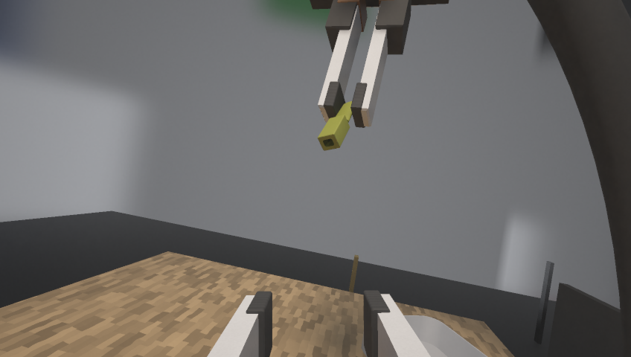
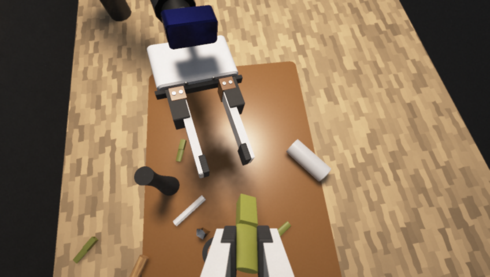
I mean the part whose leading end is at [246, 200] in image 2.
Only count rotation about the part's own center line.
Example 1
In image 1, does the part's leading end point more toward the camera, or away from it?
Toward
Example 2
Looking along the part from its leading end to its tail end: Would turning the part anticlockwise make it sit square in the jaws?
No
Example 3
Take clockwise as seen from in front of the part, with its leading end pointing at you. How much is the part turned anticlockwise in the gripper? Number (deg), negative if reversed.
20
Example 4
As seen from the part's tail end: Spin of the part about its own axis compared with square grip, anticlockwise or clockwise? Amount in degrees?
20° clockwise
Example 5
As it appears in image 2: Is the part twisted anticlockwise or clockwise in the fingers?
Clockwise
